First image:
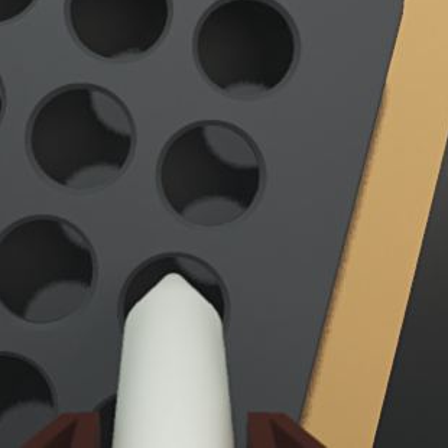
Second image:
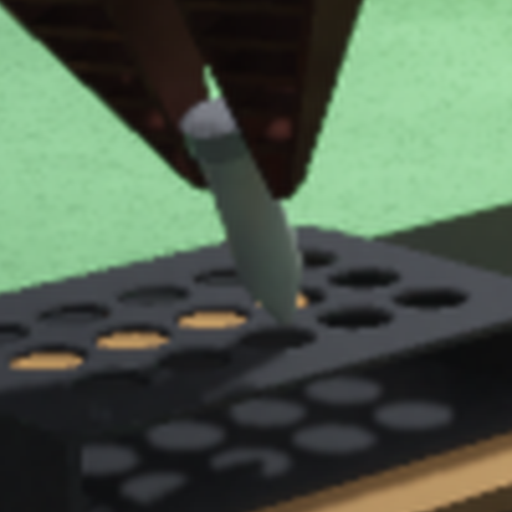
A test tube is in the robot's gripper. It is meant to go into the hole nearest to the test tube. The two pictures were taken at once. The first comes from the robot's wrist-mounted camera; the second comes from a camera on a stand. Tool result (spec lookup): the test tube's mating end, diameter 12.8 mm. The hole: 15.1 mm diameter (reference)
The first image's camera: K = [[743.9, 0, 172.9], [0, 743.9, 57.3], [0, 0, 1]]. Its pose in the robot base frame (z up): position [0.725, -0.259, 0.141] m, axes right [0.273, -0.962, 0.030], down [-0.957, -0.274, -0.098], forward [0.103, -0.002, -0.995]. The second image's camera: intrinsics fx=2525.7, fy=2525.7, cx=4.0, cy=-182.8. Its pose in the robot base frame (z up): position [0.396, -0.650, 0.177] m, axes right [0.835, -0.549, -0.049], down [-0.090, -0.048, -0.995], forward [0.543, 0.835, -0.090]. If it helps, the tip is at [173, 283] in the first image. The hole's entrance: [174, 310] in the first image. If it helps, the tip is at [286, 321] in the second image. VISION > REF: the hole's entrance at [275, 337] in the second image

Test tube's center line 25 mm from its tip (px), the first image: [173, 407]
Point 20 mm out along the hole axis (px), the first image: [179, 349]
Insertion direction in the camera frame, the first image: [-0.03, 0.10, 0.99]
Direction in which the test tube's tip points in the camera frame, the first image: [0.00, -0.27, 0.96]
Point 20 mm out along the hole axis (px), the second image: [271, 237]
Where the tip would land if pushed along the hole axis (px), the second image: [287, 331]
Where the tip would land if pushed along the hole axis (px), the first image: [173, 280]

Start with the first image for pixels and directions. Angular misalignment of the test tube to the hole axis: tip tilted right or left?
Right

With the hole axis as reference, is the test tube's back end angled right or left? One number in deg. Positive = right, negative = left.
-2

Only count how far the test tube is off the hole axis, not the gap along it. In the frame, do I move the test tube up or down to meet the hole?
down

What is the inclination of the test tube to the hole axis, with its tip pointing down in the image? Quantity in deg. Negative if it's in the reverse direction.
-21

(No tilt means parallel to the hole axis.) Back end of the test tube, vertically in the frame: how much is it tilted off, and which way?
21°, down

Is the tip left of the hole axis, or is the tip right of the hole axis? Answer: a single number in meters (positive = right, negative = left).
-0.0002

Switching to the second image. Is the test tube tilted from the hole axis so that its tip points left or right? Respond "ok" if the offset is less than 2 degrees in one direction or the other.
Right

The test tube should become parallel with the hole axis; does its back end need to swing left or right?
Right

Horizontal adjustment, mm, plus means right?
-2.3 mm
